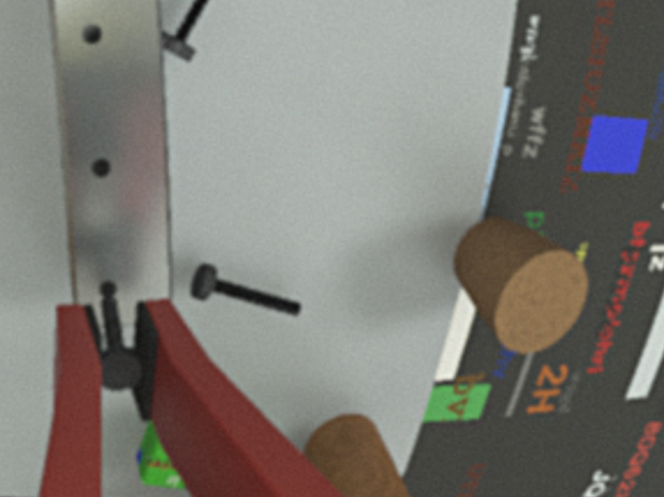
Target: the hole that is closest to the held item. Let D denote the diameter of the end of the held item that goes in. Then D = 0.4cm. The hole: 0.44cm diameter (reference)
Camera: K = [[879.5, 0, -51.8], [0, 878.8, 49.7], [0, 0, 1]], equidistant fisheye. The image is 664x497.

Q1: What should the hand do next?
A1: Move the held item 2 mm toward the camera. Then guide it straight in.
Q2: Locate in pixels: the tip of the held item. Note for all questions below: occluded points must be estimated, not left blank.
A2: (109, 302)
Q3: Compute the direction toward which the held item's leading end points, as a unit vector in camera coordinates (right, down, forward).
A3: [0.10, -0.21, 0.97]
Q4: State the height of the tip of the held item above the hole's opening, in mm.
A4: 3 mm
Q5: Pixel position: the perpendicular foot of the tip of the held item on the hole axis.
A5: (109, 296)
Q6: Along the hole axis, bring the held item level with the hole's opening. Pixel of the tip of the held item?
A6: (107, 295)
